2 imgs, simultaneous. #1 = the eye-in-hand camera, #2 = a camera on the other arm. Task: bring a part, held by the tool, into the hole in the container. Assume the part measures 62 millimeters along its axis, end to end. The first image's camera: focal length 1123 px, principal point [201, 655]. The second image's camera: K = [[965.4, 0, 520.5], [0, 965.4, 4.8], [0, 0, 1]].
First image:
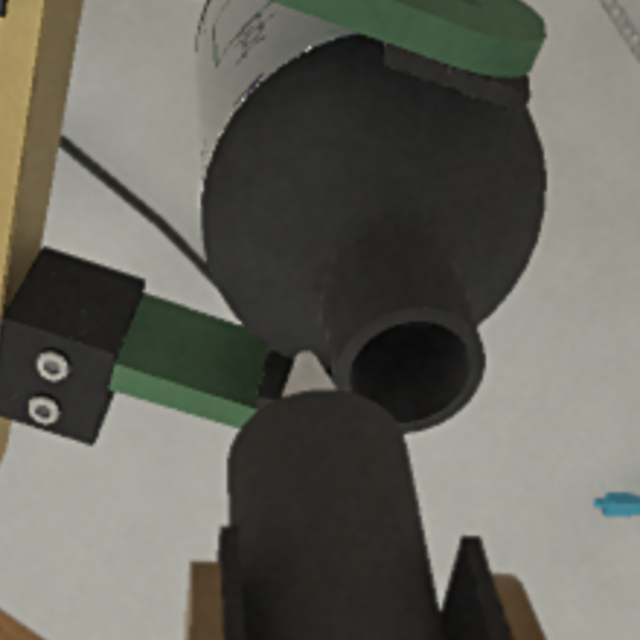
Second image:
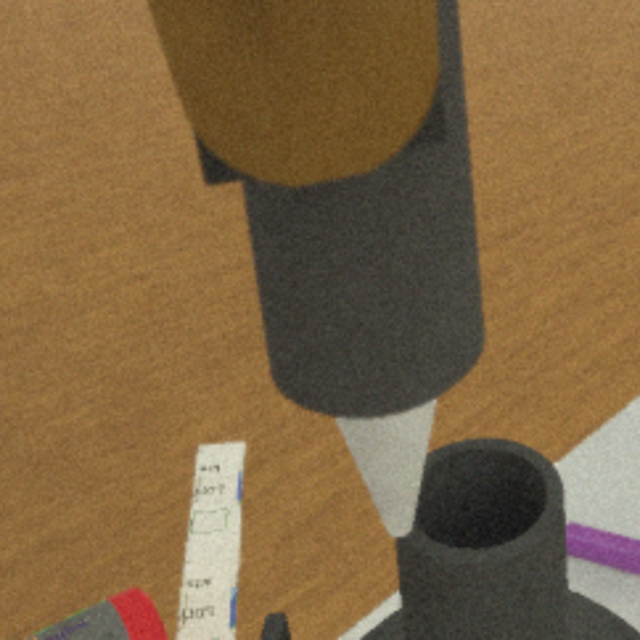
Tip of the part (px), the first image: [305, 360]
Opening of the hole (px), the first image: [409, 374]
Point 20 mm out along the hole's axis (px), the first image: [436, 486]
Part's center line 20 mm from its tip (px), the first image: [318, 481]
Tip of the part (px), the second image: [399, 527]
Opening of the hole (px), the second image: [478, 495]
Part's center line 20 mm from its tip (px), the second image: [375, 317]
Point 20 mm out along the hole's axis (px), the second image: [467, 320]
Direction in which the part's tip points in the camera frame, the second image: [0.06, 0.96, 0.27]
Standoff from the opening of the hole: 1.06 cm
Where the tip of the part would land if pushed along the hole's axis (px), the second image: [408, 630]
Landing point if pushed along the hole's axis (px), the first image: [297, 304]

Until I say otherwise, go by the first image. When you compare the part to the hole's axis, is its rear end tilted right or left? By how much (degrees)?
1° left

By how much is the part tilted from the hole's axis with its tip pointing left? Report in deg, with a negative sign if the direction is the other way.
-1

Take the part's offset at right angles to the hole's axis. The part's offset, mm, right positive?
-10.7 mm

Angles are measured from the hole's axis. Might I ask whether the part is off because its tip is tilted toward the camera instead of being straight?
No

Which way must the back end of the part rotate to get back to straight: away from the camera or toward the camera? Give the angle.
Away from the camera, 2°

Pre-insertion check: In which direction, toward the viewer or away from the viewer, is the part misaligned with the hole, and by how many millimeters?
Toward the viewer, 12.6 mm

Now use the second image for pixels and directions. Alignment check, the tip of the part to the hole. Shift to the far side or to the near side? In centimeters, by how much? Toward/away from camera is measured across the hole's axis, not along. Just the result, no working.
1.48 cm to the far side
